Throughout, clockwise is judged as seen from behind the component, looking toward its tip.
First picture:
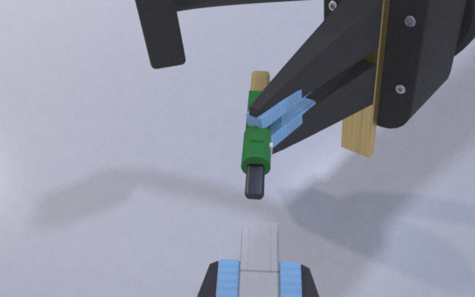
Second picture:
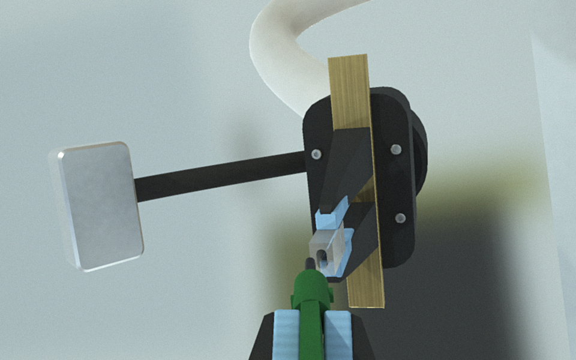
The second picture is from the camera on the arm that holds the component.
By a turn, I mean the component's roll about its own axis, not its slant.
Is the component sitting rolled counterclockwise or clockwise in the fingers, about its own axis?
counterclockwise
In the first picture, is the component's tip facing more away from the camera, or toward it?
toward
